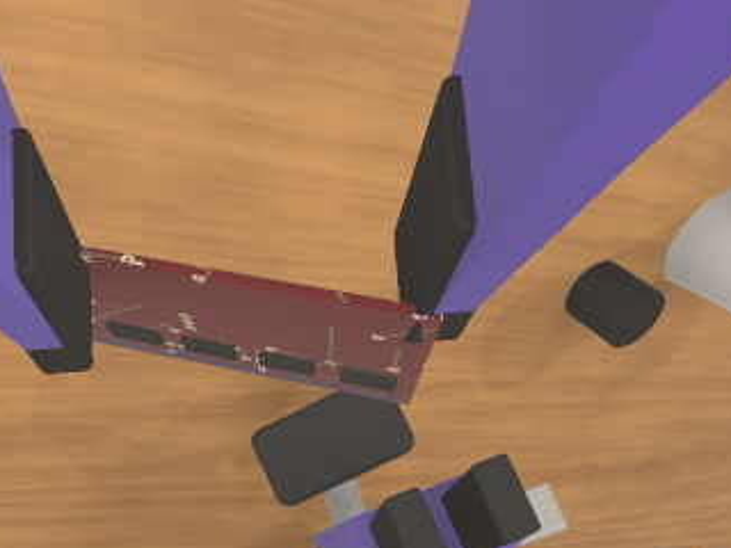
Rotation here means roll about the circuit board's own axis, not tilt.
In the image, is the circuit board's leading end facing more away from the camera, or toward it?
away
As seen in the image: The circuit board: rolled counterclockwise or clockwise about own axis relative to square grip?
clockwise
